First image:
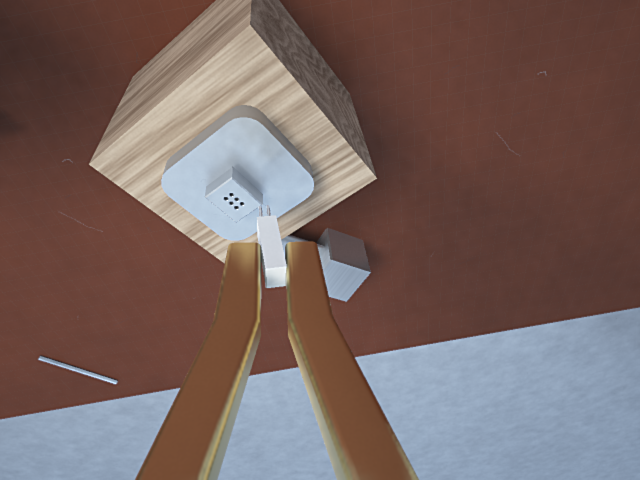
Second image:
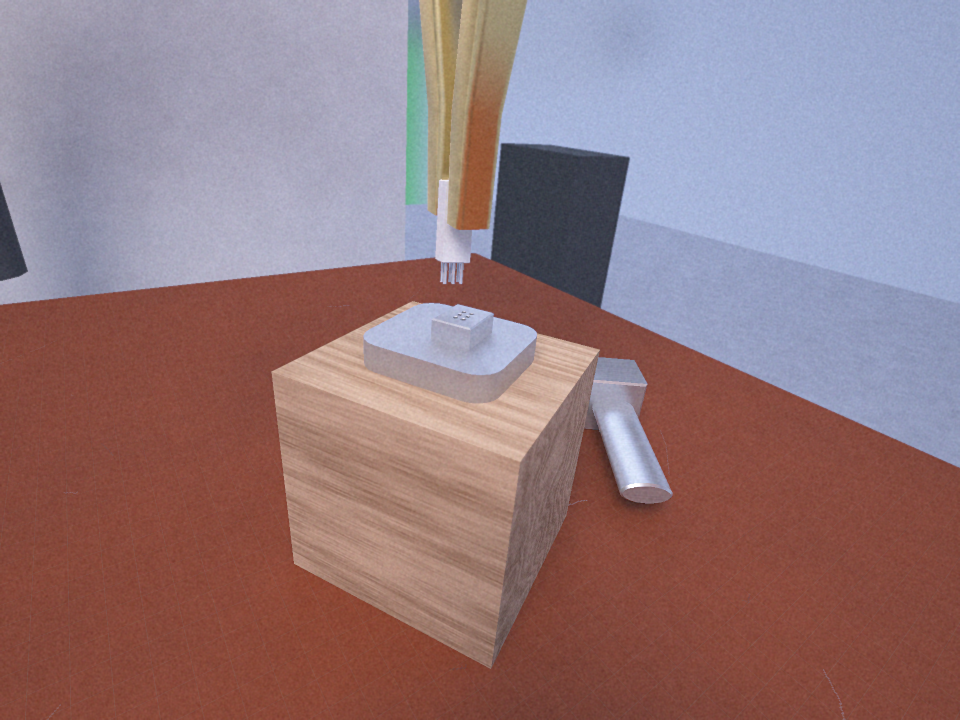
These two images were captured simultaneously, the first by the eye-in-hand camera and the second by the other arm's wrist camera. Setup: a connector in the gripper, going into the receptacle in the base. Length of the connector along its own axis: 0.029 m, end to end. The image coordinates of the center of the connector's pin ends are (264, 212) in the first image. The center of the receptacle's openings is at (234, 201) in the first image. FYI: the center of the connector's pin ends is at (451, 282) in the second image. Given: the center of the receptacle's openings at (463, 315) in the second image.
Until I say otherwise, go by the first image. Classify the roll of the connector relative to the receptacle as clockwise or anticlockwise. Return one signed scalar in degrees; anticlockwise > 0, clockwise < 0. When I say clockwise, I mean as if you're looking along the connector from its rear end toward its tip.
-40
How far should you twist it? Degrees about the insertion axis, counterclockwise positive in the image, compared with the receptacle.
+40
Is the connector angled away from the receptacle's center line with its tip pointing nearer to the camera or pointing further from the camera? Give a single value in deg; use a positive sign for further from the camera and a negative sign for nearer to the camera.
-2
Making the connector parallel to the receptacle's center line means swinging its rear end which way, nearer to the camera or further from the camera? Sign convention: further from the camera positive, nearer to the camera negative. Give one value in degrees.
-2
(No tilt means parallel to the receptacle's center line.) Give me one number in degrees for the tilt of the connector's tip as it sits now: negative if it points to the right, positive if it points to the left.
+7°
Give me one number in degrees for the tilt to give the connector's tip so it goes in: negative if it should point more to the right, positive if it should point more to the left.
-7°
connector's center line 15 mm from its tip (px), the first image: (269, 244)
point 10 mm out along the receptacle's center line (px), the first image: (232, 220)
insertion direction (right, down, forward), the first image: [-0.11, -0.66, 0.74]
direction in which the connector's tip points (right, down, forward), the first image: [-0.22, -0.69, 0.69]
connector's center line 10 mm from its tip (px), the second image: (453, 248)
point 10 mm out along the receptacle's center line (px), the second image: (465, 282)
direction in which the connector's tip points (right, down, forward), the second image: [-0.08, 0.94, 0.33]
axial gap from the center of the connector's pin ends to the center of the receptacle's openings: 7 mm
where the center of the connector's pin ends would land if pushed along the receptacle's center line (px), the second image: (450, 303)
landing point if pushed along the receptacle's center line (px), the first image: (264, 200)
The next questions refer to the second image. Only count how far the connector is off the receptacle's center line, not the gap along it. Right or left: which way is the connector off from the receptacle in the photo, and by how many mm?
Left, 4 mm
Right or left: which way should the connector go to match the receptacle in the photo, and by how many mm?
Right, 4 mm
